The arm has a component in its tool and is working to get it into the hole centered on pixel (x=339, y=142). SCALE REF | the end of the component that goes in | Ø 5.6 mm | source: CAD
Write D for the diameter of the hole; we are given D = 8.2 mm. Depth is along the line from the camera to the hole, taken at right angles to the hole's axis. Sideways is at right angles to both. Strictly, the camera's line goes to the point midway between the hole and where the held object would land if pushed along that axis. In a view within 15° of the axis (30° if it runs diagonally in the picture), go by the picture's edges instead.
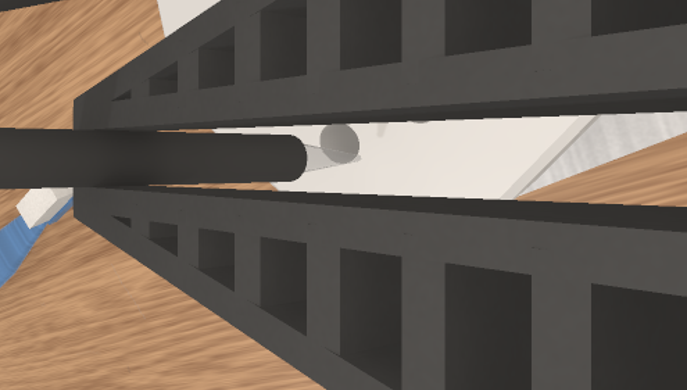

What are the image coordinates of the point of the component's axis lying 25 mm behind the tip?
[261, 158]

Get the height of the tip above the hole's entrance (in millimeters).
4.8

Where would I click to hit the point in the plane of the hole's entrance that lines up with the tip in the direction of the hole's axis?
[371, 151]

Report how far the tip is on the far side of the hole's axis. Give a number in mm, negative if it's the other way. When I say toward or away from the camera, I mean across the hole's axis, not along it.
-4.9

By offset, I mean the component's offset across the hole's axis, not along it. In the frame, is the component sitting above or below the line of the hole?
Below

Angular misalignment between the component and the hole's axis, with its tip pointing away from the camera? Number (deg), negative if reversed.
-1

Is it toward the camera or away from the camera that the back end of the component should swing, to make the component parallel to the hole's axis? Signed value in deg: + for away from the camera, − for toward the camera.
-1
